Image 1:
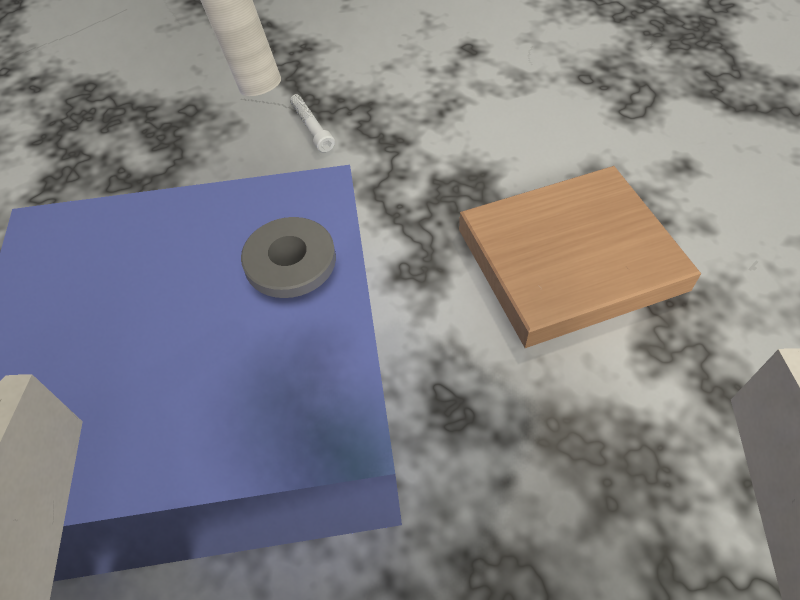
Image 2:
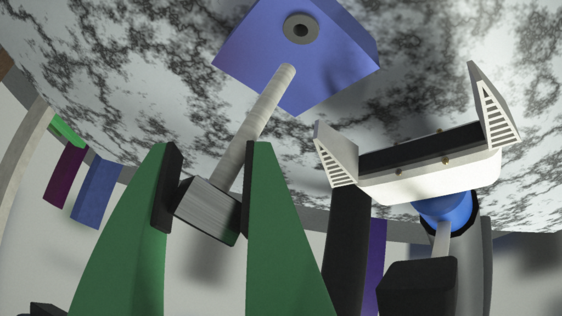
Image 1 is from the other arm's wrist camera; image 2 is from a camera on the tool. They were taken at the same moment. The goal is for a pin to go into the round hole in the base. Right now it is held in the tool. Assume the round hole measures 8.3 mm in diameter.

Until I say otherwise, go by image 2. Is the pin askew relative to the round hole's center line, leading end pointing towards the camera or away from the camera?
towards

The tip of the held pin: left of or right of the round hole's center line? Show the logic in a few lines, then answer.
Leading end at [287, 69], round hole at [300, 30]
Gap along the axis ≈ 39.3 mm
Pushed straight in, it lands at [300, 24]
Its miss has a component of 1.7 px left
Scale that way ≈ 1.88 px/mm
Offset = 1.7 / 1.88 = 0.9 mm
=> left

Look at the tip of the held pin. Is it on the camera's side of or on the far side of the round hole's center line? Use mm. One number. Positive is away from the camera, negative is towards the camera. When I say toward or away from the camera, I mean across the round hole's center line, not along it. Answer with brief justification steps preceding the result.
Image 2: leading end at [287, 69], round hole at [300, 30]
Image 1: leading end at [260, 84], round hole at [287, 250]
Let g be the gap along the axis, d the offset away from image 2's camera, and s the offset to the right in image 2
s ≈ -0.9 mm
In image 2 it looks 17.3 mm out along the axis: 0.52 g + 0.85 d + 0.01 s = 17.3
In image 1 it looks 27.3 mm out along the axis: 0.65 g - 0.24 d - 0.72 s = 27.3
Solving: g = 39.6 mm, d = -3.9 mm
=> -3.9

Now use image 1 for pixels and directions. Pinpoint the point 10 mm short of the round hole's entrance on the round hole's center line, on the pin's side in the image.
[278, 218]

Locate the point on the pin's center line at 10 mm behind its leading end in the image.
[236, 24]

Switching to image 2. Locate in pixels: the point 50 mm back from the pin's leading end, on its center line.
[225, 172]

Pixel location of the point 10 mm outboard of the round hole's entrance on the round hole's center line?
[297, 39]

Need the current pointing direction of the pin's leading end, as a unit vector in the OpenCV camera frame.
[0.40, -0.81, 0.43]

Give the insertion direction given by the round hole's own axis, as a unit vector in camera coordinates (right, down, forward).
[0.19, -0.86, 0.47]

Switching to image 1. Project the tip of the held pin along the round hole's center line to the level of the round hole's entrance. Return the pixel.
[300, 239]

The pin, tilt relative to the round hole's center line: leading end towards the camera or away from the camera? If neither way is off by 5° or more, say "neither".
towards

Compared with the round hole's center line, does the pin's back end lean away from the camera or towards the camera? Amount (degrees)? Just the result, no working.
away, 10°
